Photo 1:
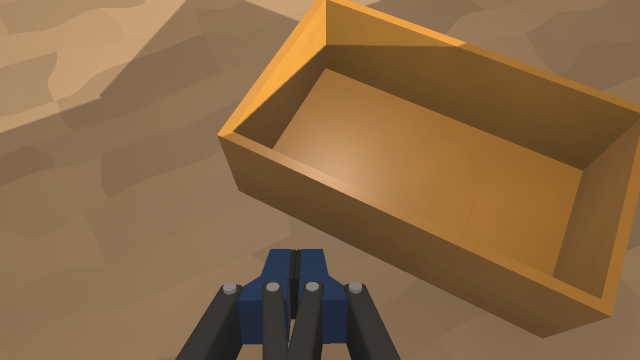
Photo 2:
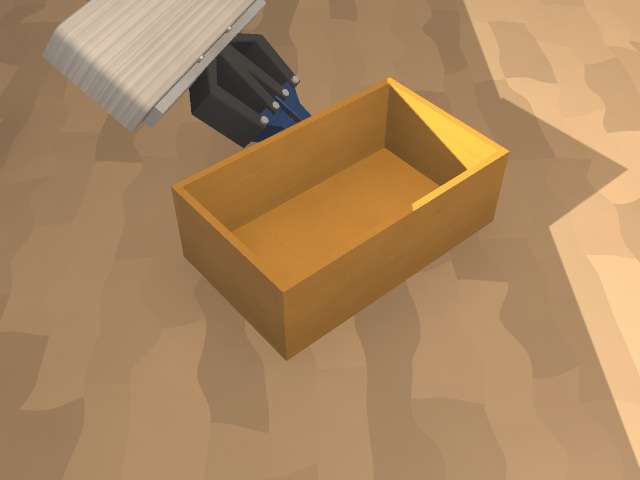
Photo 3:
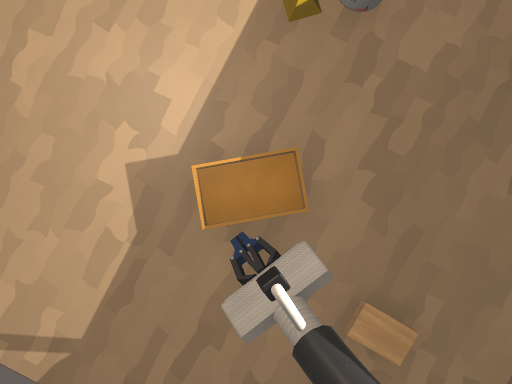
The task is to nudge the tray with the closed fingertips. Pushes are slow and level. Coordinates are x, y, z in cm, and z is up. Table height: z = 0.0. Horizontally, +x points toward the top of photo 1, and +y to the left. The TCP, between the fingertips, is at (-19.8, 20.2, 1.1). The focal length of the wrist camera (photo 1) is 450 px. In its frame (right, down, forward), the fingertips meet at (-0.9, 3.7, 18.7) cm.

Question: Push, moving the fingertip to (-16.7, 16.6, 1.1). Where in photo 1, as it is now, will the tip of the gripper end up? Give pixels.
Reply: (380, 201)

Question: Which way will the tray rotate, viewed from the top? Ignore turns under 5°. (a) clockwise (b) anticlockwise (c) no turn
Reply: c

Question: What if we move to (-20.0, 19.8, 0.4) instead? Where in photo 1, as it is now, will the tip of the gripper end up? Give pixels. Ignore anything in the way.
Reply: (307, 280)

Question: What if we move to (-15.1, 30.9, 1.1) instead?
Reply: (68, 170)
